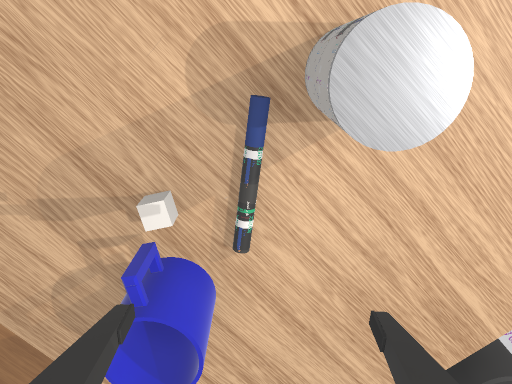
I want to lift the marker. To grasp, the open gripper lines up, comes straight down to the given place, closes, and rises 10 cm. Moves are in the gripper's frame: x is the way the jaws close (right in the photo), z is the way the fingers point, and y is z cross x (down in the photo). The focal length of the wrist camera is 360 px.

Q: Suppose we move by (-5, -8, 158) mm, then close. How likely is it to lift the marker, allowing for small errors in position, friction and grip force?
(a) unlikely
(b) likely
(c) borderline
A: a

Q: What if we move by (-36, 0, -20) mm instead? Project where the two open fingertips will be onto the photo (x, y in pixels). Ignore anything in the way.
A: (25, 340) and (291, 348)

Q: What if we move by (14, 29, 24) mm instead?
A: (180, 326) and (375, 331)

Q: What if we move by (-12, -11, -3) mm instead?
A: (101, 291) and (347, 298)
